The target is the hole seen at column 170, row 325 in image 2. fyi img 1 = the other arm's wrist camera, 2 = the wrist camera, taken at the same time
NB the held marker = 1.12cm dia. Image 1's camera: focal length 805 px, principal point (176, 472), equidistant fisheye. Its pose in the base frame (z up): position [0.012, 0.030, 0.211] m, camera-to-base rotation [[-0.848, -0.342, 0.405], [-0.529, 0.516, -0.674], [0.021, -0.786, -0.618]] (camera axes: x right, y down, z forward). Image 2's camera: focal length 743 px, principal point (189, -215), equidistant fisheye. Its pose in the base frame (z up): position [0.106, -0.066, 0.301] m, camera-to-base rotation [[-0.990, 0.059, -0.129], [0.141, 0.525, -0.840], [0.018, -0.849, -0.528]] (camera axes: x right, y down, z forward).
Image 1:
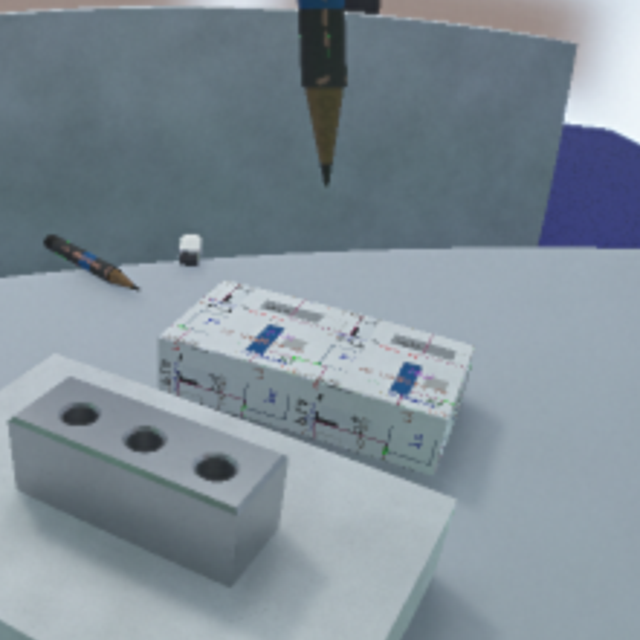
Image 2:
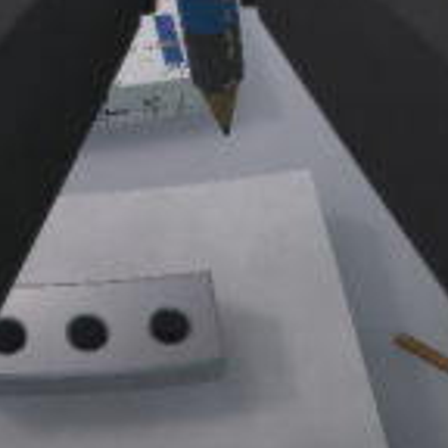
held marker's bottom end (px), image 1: (326, 186)
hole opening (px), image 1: (215, 466)
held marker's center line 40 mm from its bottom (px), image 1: (322, 29)
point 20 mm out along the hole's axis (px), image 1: (219, 409)
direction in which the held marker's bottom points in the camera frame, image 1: [0.08, 0.83, 0.55]
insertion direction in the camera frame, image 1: [-0.02, 0.79, 0.62]
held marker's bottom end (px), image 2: (226, 134)
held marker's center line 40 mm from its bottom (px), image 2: (211, 29)
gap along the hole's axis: 82.5 mm
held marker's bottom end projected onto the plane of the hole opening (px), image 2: (211, 261)
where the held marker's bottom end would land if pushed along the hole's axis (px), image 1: (294, 450)
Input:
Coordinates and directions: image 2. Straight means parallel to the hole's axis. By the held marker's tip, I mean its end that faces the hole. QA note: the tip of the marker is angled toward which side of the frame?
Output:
Right
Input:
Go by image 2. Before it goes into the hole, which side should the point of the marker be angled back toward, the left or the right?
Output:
It should be angled back toward the left.
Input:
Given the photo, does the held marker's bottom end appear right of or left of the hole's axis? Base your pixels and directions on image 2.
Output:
right
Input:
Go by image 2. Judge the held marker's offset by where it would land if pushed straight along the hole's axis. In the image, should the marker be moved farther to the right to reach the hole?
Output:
No
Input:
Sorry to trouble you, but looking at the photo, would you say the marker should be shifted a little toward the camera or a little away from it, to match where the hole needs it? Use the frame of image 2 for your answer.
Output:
toward
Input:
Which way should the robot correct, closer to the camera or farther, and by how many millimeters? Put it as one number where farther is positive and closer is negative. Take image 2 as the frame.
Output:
-23.3 mm
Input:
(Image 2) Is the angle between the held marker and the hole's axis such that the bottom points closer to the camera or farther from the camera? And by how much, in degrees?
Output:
0°
